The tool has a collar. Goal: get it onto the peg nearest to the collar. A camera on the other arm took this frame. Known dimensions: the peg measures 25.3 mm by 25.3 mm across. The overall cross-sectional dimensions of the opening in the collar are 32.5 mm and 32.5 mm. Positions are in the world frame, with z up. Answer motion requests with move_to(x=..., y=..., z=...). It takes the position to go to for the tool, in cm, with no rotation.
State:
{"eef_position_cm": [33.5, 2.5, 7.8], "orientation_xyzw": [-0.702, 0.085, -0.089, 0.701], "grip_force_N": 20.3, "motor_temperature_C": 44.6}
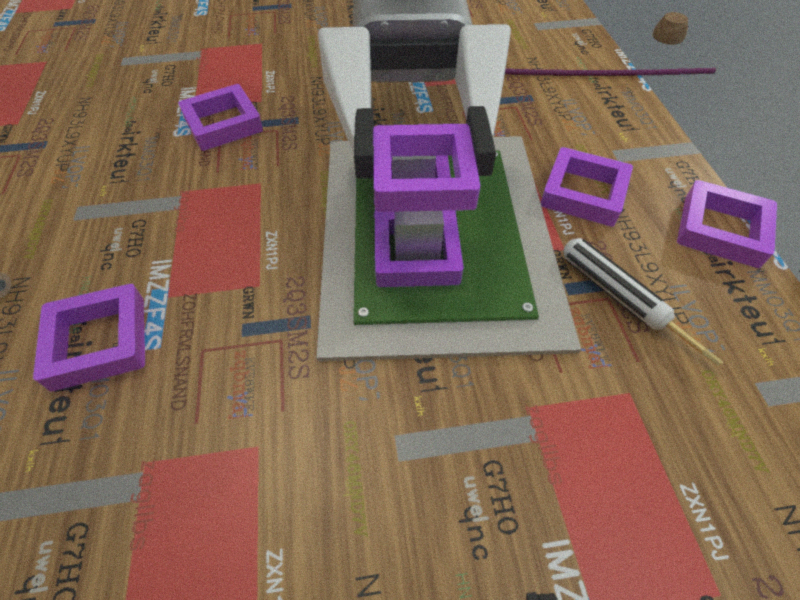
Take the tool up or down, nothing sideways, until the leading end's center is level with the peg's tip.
move_to(x=33.5, y=2.5, z=5.7)
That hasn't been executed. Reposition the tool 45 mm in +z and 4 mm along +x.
move_to(x=33.9, y=2.5, z=12.3)
